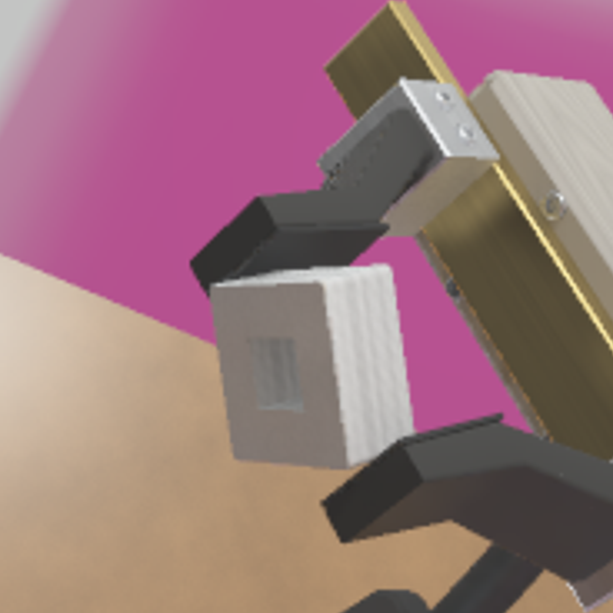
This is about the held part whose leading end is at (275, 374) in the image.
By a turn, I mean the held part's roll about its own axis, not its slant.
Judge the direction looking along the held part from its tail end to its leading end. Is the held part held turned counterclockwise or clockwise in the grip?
Counterclockwise
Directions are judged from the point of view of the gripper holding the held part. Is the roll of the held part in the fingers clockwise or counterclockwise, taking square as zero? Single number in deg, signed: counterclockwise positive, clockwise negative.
32
